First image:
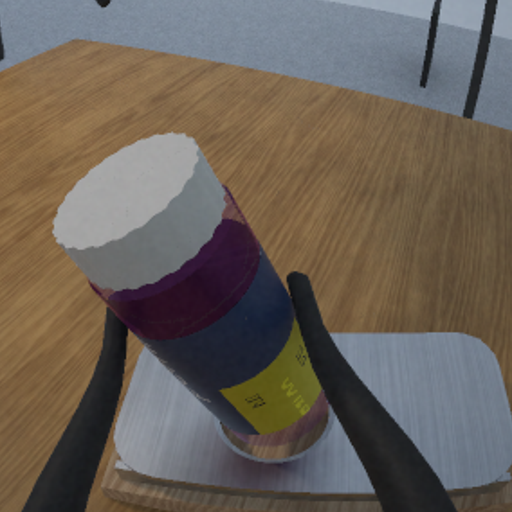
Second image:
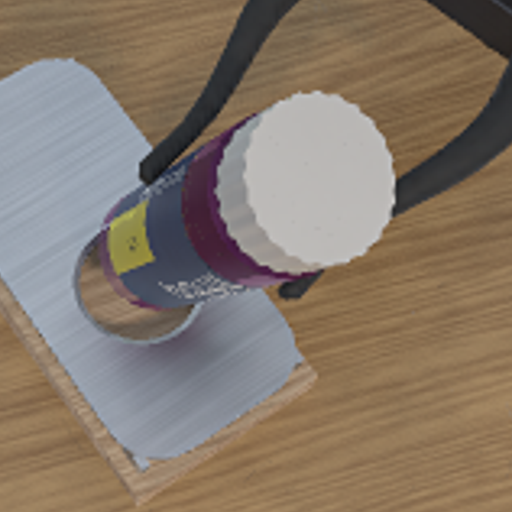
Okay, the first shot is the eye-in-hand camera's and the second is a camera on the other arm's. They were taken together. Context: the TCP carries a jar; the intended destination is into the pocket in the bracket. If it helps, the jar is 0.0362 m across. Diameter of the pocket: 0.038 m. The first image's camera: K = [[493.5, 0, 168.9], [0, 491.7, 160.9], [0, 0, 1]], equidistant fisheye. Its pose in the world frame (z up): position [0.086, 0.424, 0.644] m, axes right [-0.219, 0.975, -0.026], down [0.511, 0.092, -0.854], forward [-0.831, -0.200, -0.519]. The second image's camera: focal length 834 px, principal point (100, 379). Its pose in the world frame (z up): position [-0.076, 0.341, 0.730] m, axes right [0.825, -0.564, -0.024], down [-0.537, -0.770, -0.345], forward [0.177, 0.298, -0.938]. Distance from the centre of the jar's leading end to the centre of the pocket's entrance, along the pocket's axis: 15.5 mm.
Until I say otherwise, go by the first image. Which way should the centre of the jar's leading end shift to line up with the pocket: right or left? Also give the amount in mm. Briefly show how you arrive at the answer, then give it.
Leading end at (278, 396), pocket at (274, 408)
Gap along the axis ≈ 15.5 mm
Pushed straight in, it lands at (277, 420)
Its miss has a component of 3.5 px right
Scale that way ≈ 2.95 px/mm
Offset = 3.5 / 2.95 = 1.2 mm
Answer: 1.2 mm left
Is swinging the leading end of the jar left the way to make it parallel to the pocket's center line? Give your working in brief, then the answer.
Leading end at (278, 396)
50 mm back along its center line: (210, 306)
If it were straight, that would be at (285, 287)
The difference has a component of 74.2 px left
At about 4.12 px/mm, that's 74.2 / 4.12 = 18.0 mm
Its tail end leans asin(18.0 / 50) = 21° that way, so its leading end points right
Answer: Yes
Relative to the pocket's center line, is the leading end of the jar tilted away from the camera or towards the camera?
Away
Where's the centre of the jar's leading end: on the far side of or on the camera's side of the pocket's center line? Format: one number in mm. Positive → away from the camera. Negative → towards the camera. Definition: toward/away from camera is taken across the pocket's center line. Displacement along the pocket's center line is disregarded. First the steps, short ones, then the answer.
The first image: leading end at (278, 396), pocket at (274, 408)
The second image: leading end at (153, 250), pocket at (139, 281)
Let g be the gap along the axis, d the offset away from the first image's camera, and s the offset to the right in the first image
s ≈ 1.2 mm
In the first image it looks 4.0 mm out along the axis: 0.51 g + 0.86 d - 0.01 s = 4.0
In the second image it looks 9.8 mm out along the axis: 0.39 g - 0.67 d + 0.63 s = 9.8
Solving: g = 15.5 mm, d = -4.5 mm
Answer: -4.5
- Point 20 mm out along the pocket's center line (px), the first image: (276, 377)
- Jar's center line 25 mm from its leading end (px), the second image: (187, 236)
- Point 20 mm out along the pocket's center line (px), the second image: (144, 255)
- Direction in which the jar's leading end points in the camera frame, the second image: [-0.31, 0.01, 0.95]
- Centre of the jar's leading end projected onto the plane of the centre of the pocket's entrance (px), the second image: (149, 271)
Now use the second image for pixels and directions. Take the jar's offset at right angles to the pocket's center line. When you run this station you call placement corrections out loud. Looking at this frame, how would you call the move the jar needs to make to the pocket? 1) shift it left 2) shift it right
1
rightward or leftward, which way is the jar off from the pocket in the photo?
rightward
